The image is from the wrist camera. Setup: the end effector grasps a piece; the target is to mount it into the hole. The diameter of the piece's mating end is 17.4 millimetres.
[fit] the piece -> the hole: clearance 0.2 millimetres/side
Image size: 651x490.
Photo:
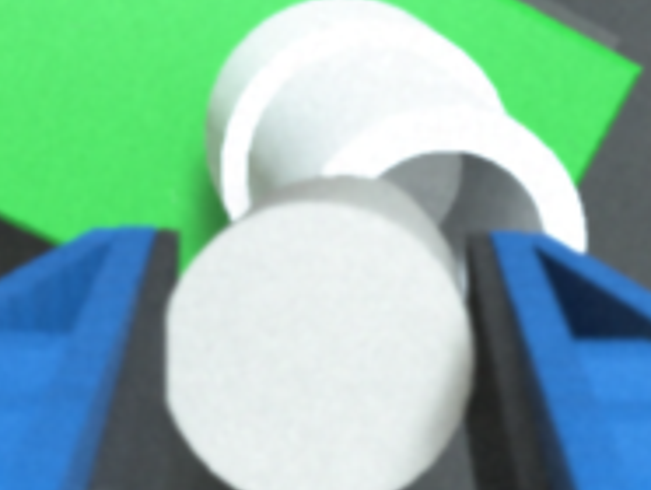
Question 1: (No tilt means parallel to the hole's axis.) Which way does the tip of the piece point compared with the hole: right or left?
Right
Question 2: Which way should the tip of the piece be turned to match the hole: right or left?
Left
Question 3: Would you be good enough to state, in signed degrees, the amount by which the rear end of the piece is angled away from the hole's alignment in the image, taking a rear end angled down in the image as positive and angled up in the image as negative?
-6°
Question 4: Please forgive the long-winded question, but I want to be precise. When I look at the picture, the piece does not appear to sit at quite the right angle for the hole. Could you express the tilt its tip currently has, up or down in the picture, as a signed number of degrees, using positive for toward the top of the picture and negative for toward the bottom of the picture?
-6°
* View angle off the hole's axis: 20 degrees
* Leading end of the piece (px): [346, 265]
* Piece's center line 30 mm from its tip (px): [316, 355]
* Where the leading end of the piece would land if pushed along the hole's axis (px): [316, 219]
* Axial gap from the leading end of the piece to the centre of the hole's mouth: 13.6 mm
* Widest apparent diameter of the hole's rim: 219 px
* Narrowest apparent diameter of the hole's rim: 205 px
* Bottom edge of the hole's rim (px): [441, 360]
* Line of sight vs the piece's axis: 11 degrees
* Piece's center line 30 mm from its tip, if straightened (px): [436, 403]
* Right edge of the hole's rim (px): [548, 250]
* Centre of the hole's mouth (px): [442, 255]
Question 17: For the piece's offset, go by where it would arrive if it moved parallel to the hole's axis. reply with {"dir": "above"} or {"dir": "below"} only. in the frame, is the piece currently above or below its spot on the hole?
{"dir": "above"}
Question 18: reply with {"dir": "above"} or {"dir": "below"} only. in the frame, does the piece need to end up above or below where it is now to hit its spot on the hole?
{"dir": "below"}
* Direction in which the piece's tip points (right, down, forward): [0.07, -0.05, 1.00]
